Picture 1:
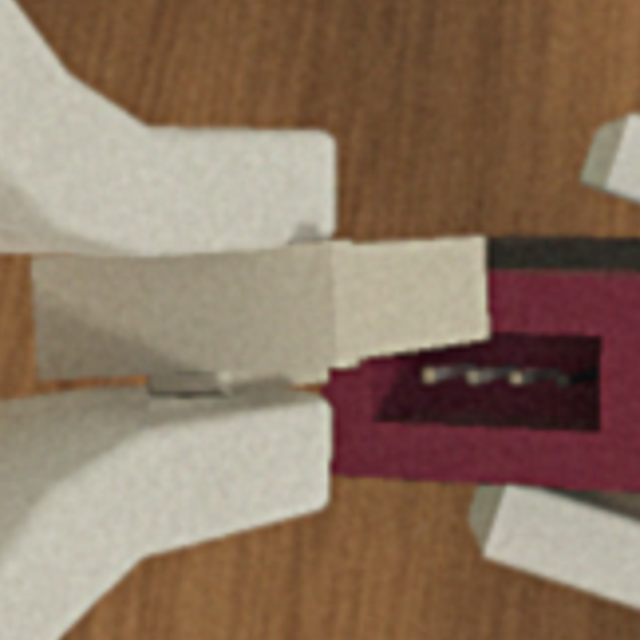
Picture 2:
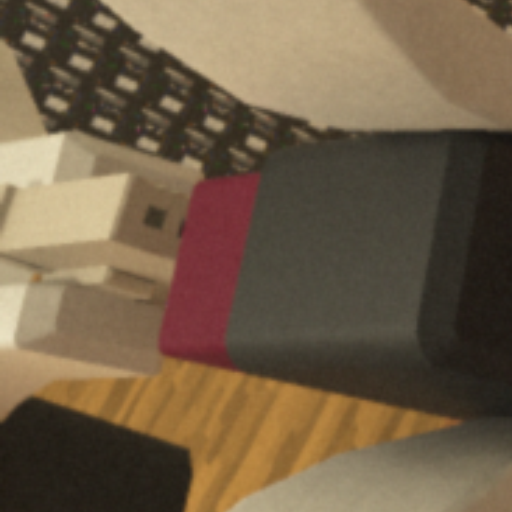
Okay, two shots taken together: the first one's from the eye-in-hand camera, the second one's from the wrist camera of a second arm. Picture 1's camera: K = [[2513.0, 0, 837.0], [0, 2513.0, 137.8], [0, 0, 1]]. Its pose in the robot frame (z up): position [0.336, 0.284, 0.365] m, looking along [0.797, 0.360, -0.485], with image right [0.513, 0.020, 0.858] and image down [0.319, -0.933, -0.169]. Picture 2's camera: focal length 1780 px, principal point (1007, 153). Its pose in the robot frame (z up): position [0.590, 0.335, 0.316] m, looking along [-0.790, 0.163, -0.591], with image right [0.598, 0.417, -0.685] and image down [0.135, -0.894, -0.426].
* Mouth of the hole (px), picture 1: (484, 379)
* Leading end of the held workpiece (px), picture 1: (364, 293)
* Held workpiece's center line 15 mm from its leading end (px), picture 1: (223, 307)
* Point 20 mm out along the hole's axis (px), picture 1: (328, 409)
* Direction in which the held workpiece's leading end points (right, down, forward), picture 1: [0.29, 0.01, 0.96]
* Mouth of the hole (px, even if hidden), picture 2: (309, 299)
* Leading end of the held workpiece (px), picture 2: (204, 236)
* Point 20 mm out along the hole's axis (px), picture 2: (156, 310)
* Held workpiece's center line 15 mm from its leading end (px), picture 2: (101, 247)
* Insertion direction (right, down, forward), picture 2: [0.84, -0.09, -0.54]
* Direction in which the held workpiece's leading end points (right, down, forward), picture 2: [0.84, -0.09, -0.54]
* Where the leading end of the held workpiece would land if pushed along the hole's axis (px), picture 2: (327, 223)
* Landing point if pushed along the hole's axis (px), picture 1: (484, 280)

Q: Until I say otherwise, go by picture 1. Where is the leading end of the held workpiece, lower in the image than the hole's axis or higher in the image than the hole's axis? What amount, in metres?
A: Higher, 0.006 m

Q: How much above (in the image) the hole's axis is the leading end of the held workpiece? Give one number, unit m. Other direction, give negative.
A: 0.006

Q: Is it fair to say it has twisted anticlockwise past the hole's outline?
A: Yes

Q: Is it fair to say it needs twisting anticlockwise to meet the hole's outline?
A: No

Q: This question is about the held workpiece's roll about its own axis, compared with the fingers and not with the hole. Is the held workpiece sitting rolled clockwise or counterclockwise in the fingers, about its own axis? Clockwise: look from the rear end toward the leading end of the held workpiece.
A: Counterclockwise

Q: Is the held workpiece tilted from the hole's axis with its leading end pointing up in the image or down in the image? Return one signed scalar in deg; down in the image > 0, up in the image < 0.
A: 0.0

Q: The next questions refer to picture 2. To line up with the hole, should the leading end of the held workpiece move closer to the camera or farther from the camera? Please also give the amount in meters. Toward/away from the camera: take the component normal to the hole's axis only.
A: Closer, 0.002 m

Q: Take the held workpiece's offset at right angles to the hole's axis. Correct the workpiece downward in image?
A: Yes

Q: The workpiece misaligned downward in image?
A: No
